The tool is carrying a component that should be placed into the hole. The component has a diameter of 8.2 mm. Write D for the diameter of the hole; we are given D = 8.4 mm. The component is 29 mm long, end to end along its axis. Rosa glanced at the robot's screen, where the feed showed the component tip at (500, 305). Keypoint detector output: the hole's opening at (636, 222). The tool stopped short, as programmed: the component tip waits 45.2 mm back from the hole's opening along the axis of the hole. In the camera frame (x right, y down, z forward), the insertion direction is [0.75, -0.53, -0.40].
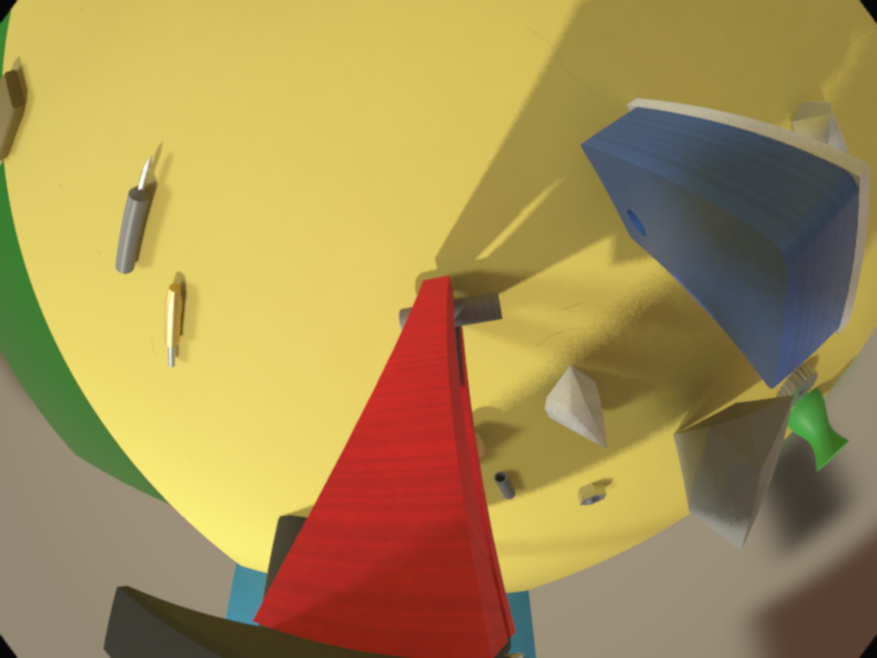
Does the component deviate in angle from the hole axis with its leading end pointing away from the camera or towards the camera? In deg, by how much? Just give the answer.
14° away
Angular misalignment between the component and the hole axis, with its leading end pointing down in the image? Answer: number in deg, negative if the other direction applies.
24
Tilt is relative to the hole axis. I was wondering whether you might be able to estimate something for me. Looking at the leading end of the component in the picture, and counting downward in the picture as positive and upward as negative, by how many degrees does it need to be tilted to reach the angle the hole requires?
-24°
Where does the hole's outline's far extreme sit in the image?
(633, 224)
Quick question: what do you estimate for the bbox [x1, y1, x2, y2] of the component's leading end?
[497, 291, 502, 319]
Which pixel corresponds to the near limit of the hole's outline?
(640, 220)
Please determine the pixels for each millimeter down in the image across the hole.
3.8
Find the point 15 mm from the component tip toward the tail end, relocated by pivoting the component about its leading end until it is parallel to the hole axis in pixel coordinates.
(459, 332)
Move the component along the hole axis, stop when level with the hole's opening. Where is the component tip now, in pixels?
(628, 216)
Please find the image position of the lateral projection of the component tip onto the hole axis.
(503, 314)
